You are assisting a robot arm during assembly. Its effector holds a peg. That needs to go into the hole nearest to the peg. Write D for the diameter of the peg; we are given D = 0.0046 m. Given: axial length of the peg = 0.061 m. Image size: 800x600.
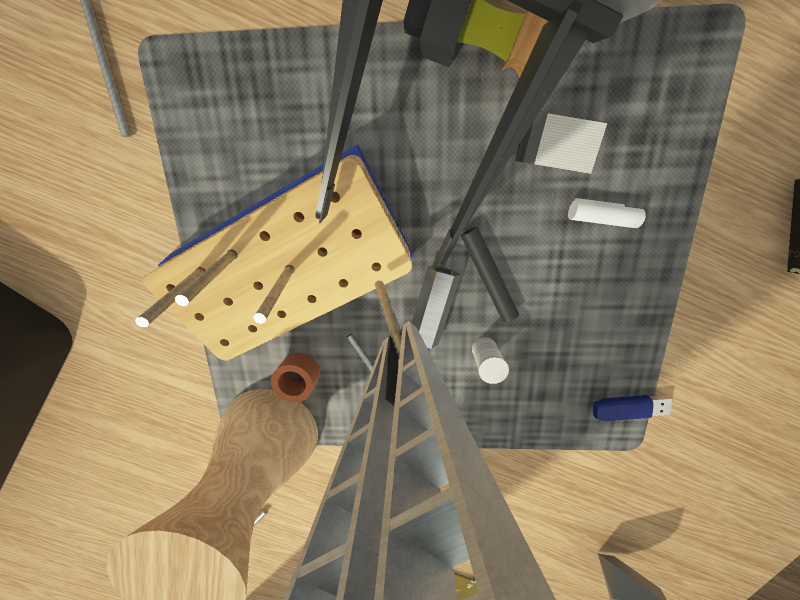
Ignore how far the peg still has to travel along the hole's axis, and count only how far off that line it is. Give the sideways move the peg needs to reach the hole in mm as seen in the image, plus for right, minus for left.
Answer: -2 mm

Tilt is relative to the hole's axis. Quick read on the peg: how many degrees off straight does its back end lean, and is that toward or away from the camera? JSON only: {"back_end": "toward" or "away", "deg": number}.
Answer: {"back_end": "away", "deg": 2}

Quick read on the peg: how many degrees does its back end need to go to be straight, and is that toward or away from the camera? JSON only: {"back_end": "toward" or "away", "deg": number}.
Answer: {"back_end": "toward", "deg": 2}

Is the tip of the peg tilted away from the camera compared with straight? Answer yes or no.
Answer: no

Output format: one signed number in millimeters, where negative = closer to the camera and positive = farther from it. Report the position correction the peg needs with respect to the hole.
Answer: -5

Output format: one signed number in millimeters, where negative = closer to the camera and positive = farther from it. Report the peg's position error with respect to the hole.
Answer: 5

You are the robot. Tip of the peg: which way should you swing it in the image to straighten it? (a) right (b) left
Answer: a
